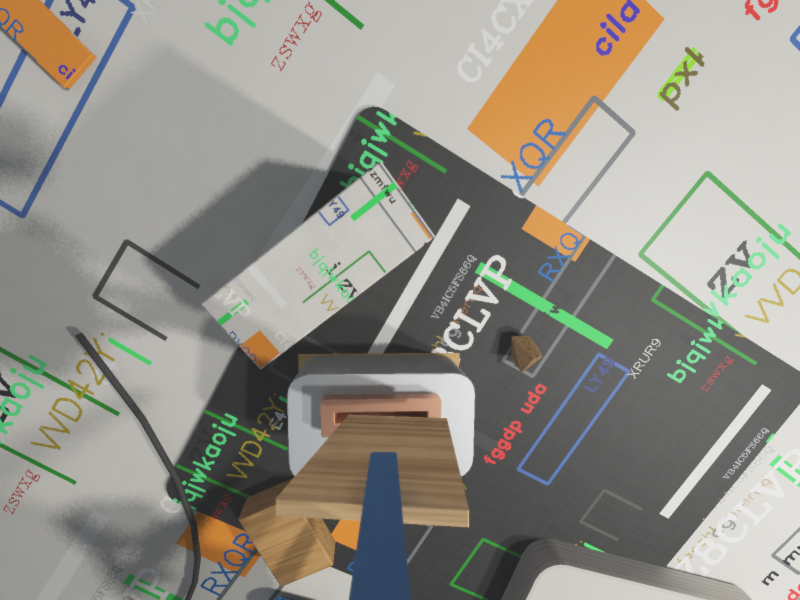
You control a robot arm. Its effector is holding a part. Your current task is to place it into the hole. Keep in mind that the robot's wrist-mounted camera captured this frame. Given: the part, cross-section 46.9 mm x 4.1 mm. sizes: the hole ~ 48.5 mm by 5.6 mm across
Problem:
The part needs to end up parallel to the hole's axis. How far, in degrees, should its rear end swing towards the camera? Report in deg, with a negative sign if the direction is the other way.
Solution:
-10
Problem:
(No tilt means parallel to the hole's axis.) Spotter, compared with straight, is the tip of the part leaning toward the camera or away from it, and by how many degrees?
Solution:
Away from the camera, 10°
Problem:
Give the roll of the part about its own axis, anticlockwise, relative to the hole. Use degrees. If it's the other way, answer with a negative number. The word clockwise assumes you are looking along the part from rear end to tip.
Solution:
0
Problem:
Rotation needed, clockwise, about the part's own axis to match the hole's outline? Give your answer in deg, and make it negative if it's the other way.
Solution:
0
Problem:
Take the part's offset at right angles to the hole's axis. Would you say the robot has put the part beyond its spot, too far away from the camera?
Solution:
No
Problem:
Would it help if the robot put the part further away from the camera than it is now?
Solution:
Yes
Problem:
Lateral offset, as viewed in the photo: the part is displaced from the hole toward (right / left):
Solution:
Right
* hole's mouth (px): (381, 417)
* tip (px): (397, 420)
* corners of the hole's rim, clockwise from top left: (334, 413), (427, 411), (427, 422), (335, 423)
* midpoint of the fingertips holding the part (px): (383, 472)
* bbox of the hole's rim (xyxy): [334, 411, 427, 423]
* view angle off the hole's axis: 22 degrees
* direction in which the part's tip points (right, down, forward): [0.09, 0.05, 0.99]
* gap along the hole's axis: 19 mm
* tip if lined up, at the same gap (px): (382, 433)
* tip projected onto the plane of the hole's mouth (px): (394, 406)
